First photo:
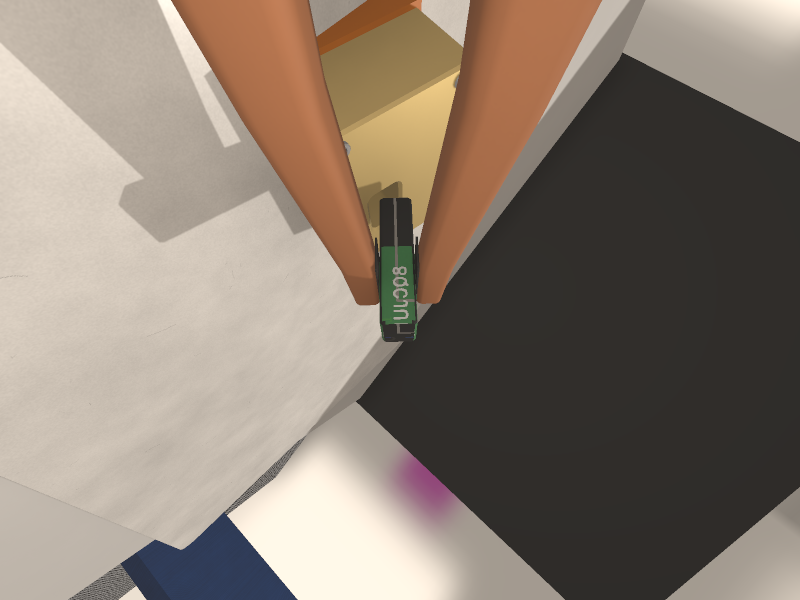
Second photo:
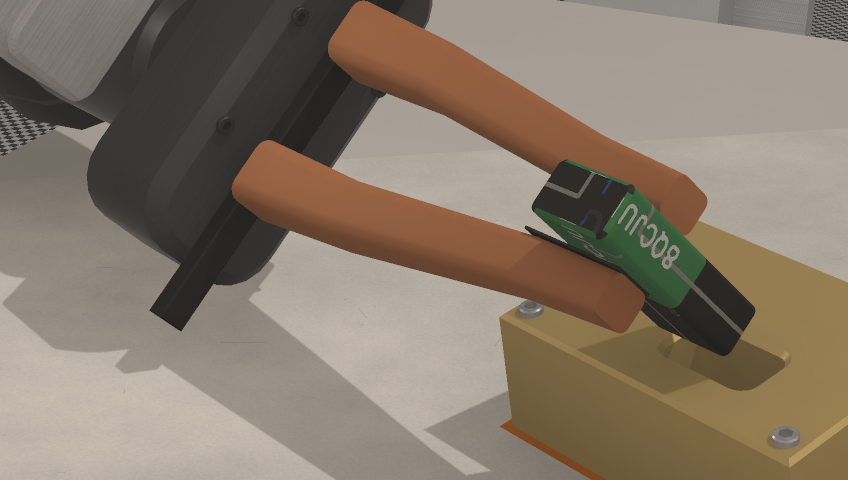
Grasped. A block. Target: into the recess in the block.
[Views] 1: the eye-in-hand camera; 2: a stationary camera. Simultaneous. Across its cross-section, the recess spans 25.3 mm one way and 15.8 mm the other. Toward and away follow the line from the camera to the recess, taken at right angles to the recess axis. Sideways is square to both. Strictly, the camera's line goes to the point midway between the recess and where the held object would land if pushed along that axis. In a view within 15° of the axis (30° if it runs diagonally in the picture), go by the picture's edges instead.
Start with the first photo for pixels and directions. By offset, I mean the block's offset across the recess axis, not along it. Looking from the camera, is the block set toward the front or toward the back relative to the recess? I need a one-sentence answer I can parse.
It is set toward the front.
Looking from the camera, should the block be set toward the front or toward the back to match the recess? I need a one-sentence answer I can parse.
It should be set toward the back.
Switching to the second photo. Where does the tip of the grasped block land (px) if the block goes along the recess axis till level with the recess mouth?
(708, 345)
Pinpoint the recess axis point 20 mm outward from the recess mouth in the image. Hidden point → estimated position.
(719, 277)
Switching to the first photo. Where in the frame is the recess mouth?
(386, 208)
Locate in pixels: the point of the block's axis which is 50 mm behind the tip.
(398, 321)
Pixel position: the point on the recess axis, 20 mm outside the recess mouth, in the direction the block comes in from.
(412, 239)
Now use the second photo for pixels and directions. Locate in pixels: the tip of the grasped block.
(707, 318)
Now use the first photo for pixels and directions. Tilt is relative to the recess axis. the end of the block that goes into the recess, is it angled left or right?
right
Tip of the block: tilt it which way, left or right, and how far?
31° to the left
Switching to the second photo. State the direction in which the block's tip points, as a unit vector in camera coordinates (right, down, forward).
[0.58, 0.48, 0.66]
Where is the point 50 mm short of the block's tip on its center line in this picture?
(591, 207)
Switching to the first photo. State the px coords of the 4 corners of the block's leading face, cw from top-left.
(381, 198), (409, 197), (408, 227), (383, 228)
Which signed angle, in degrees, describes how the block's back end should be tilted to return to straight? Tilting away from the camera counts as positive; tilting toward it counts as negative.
+18°
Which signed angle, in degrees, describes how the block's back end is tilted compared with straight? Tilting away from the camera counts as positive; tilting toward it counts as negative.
-18°
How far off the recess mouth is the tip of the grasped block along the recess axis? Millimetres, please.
8 mm
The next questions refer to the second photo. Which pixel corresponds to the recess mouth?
(723, 353)
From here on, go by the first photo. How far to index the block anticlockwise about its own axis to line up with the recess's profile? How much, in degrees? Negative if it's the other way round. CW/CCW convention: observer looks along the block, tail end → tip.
1
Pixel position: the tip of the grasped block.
(395, 213)
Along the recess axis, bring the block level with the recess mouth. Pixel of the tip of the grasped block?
(385, 202)
